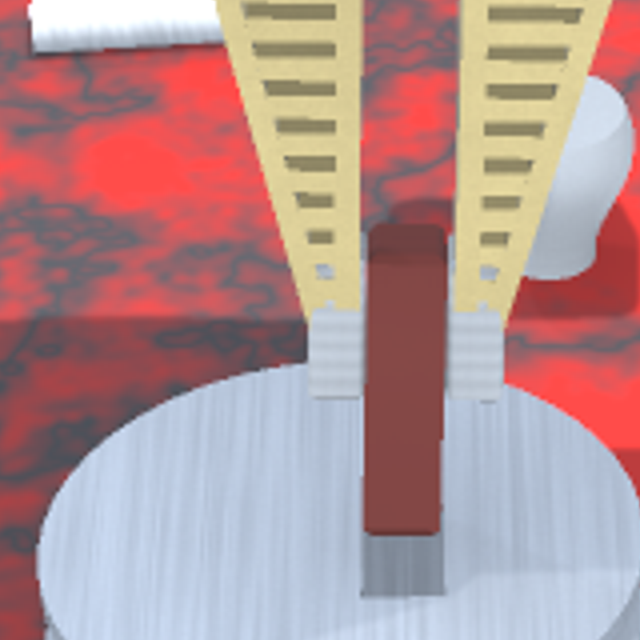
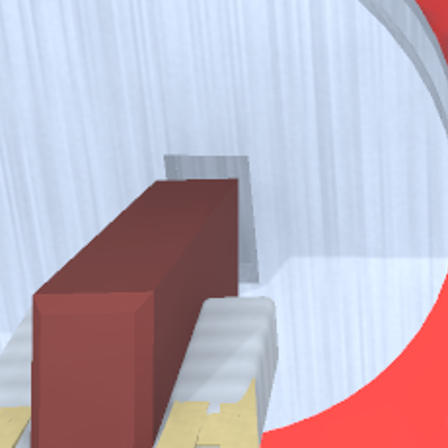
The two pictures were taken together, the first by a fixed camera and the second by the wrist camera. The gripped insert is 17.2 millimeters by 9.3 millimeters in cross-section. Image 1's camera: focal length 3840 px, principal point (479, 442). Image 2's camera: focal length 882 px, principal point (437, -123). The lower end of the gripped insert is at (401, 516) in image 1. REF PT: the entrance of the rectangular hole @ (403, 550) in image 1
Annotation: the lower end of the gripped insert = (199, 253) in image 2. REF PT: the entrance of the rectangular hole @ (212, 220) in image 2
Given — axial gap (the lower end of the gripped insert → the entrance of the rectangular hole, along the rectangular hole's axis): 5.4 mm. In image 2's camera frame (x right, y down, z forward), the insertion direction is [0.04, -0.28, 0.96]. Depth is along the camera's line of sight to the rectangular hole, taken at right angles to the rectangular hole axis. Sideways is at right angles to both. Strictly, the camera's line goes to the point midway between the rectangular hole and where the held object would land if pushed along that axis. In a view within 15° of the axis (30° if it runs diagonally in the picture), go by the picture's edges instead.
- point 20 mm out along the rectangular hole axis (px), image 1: (396, 418)
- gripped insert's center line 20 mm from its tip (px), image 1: (405, 356)
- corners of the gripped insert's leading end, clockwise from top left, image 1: (372, 497), (430, 498), (430, 536), (370, 535)
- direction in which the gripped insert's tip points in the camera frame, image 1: [-0.03, 0.96, 0.29]
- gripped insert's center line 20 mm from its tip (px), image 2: (145, 331)
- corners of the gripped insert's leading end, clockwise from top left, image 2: (168, 187), (230, 185), (230, 320), (167, 322)
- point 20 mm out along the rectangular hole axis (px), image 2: (155, 353)
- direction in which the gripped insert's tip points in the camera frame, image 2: [-0.02, 0.07, 1.00]
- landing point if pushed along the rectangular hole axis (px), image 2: (212, 222)
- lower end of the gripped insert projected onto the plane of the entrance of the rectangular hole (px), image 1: (402, 551)
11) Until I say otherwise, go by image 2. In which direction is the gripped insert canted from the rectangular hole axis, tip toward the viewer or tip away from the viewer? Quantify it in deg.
20° away
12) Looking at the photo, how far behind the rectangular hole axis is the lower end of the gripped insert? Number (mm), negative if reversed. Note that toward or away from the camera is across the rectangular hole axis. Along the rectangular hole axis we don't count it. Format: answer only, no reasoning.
0
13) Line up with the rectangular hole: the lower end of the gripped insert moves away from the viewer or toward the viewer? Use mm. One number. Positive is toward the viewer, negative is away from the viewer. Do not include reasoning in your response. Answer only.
0
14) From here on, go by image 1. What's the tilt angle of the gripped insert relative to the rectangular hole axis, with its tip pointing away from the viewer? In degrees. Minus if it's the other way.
-20
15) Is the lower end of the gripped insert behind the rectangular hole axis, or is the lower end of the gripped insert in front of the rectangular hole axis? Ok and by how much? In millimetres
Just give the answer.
0 mm
